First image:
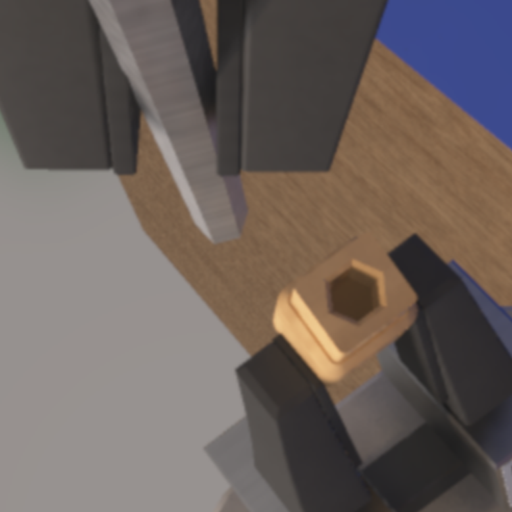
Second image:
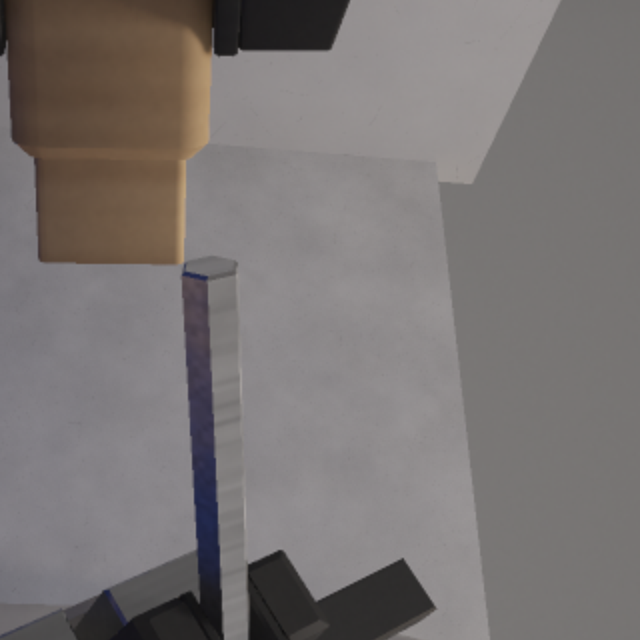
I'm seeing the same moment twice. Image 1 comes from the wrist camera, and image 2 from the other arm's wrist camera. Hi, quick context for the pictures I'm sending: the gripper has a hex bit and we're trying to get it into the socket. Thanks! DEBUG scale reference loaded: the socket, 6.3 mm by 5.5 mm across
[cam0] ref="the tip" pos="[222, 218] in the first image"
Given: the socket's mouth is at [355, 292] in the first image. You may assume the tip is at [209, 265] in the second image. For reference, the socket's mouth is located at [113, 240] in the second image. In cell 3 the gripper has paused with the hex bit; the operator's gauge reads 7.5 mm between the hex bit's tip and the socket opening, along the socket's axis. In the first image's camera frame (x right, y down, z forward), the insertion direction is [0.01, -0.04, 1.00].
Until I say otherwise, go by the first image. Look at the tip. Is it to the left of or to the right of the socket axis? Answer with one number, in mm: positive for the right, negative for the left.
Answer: -15
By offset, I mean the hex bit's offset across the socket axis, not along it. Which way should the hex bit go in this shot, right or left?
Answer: It should go right.
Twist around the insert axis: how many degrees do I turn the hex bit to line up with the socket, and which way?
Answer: 23°, counterclockwise
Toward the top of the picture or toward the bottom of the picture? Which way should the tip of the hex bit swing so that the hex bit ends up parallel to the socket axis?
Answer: down
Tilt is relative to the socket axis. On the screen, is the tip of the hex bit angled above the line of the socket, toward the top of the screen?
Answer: Yes
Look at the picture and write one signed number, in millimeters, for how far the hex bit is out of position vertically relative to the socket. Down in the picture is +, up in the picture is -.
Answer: -6 mm
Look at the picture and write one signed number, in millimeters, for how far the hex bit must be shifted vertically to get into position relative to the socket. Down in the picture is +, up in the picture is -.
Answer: +6 mm
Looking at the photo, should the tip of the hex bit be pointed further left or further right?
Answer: It should be pointed further left.
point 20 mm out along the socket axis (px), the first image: [378, 254]
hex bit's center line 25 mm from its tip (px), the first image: [201, 158]
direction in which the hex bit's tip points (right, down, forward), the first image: [0.07, -0.09, 0.99]
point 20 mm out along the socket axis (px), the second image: [114, 464]
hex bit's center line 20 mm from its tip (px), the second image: [218, 456]
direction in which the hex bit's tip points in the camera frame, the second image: [-0.06, -0.85, -0.52]
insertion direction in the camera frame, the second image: [0.02, -0.85, -0.52]
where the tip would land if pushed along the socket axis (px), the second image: [212, 183]
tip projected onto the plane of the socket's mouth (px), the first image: [222, 234]
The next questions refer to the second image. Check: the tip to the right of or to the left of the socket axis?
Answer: right
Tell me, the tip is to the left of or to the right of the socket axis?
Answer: right
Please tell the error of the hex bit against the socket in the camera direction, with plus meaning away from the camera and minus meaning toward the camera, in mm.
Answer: +14 mm
